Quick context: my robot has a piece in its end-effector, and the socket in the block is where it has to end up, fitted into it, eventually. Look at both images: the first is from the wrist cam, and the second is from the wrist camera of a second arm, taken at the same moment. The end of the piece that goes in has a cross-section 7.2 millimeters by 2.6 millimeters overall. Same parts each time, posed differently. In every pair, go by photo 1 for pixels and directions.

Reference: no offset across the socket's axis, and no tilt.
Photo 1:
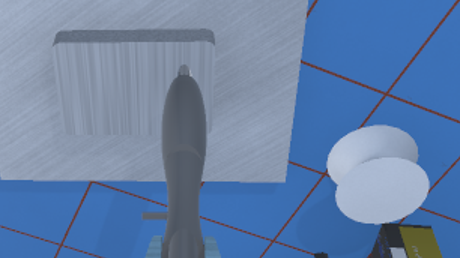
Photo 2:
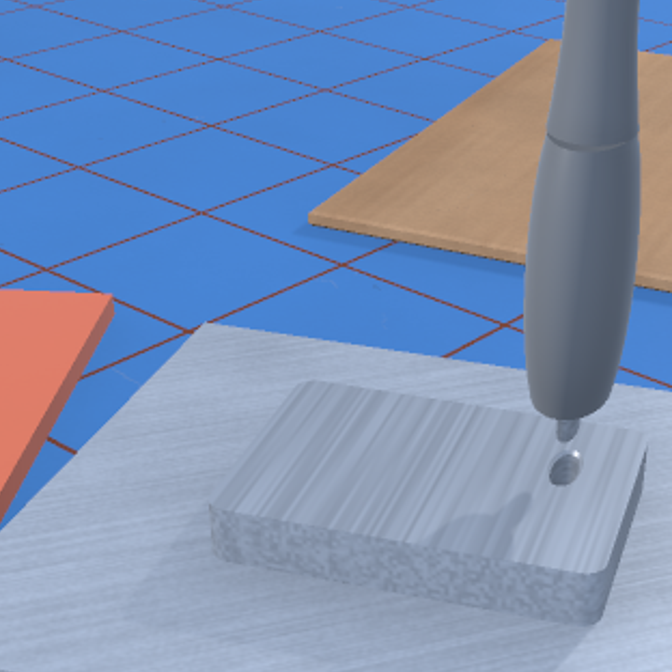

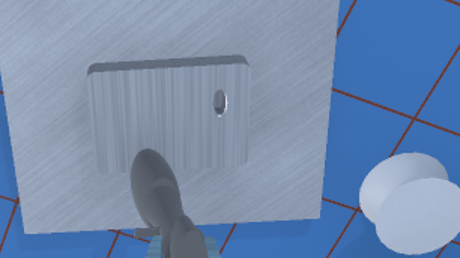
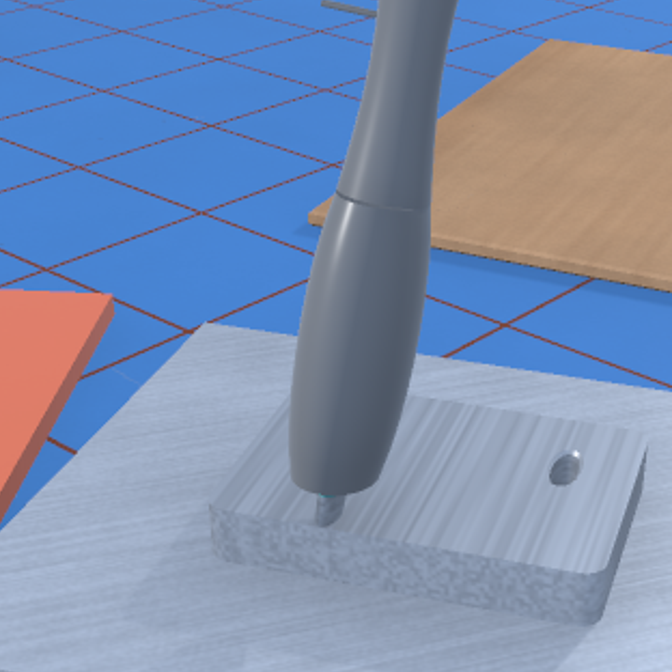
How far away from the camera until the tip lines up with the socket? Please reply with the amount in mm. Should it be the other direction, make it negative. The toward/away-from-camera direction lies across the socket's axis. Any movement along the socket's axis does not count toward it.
-17

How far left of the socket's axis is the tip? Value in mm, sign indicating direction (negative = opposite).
26
